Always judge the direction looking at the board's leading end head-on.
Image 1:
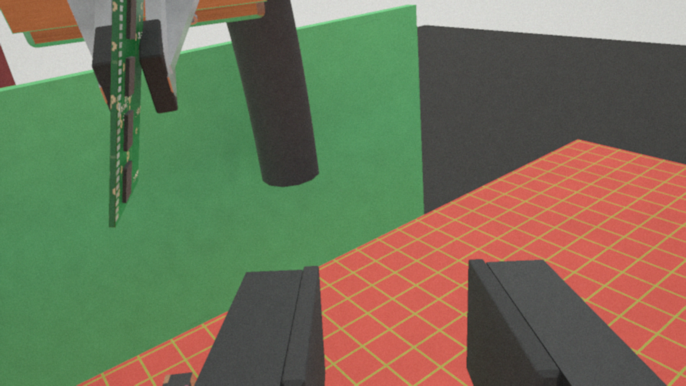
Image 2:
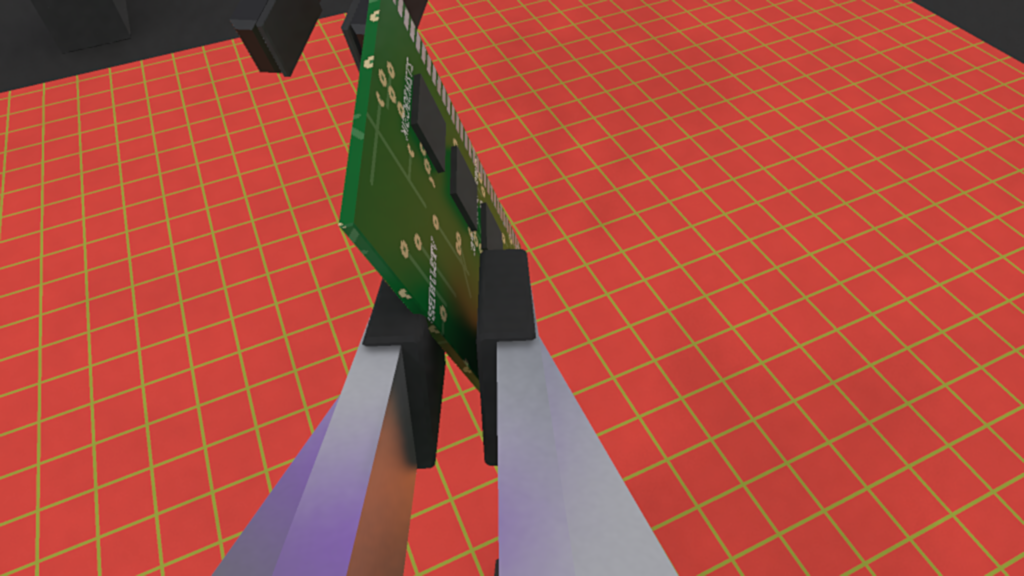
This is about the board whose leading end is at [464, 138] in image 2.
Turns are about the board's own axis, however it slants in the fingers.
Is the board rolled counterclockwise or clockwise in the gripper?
Clockwise

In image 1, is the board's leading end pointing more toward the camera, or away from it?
Toward

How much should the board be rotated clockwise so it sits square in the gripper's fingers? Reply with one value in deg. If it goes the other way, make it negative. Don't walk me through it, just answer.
-16
